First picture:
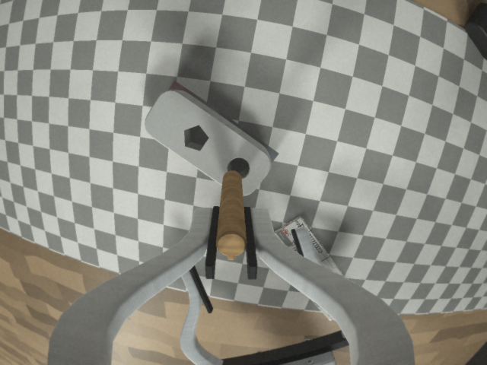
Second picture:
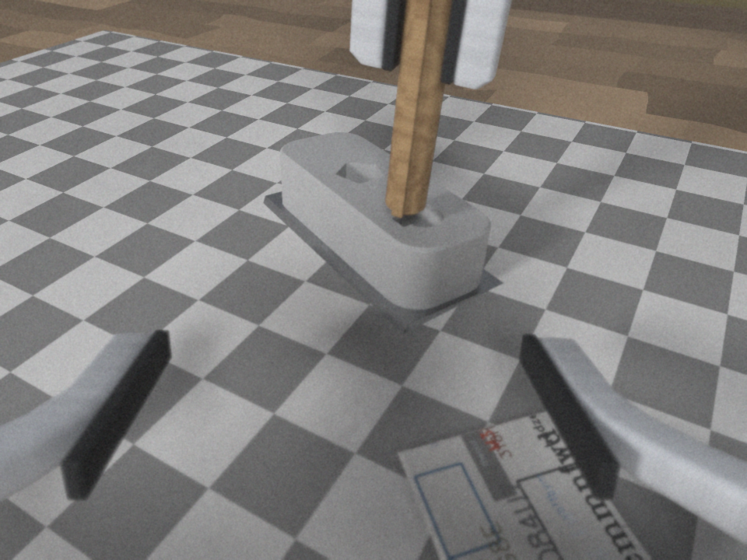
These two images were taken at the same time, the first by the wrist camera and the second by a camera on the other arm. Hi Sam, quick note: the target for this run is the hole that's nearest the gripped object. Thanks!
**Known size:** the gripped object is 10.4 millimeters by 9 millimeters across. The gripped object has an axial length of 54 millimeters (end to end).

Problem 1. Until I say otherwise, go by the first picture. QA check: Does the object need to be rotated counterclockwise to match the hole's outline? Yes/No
No

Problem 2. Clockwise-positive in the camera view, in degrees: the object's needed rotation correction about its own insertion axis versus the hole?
33.9°

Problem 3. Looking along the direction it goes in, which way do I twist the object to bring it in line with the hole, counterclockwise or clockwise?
Twist it 33.9° clockwise.

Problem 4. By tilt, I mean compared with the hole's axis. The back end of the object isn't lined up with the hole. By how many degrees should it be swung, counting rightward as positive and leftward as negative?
-3.6°

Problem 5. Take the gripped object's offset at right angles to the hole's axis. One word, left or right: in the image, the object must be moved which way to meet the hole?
right

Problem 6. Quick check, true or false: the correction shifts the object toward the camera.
True

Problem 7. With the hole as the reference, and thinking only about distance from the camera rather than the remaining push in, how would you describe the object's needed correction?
Closer to the camera

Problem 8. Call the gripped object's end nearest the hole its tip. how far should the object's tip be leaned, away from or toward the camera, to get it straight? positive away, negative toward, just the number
+2.8°
